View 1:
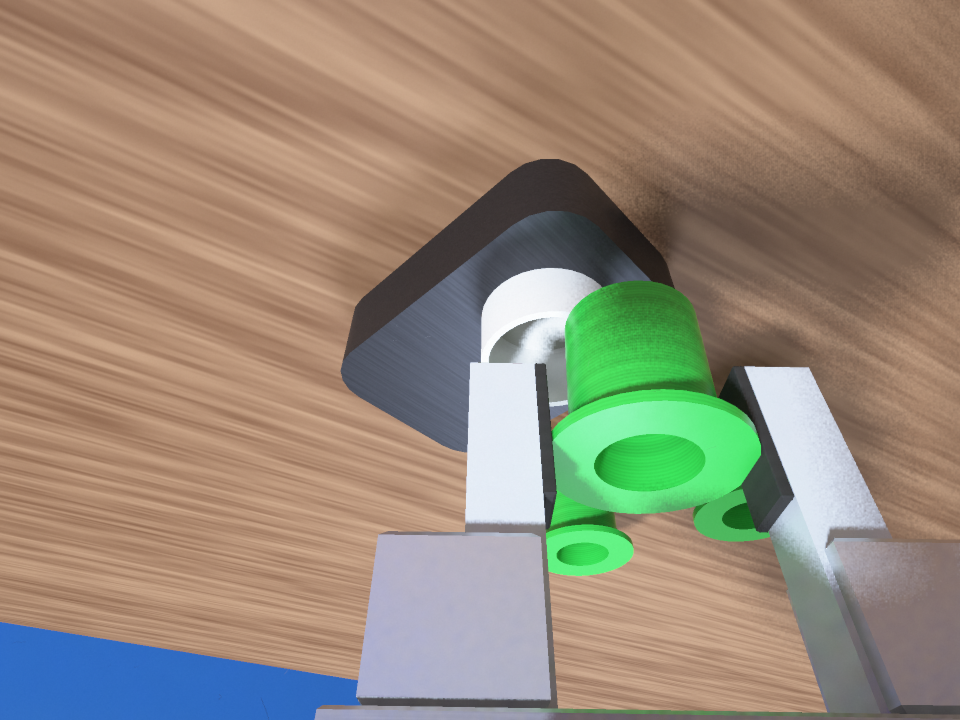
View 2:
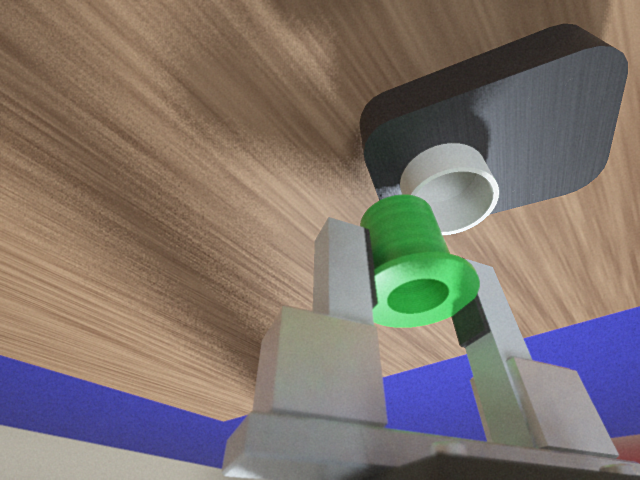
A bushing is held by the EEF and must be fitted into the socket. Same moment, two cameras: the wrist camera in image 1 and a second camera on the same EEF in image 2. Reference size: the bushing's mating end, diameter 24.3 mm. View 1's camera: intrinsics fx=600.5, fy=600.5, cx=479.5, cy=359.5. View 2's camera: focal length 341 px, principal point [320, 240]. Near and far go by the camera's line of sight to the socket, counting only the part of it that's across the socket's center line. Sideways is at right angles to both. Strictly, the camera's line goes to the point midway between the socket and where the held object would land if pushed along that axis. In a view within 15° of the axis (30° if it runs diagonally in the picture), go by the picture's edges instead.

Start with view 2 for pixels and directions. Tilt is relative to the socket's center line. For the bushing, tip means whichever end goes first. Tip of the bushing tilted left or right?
Left

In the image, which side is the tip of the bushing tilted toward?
Left

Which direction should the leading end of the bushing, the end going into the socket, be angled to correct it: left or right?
right

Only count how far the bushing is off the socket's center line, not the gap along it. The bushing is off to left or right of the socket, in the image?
Left

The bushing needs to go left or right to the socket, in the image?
Right
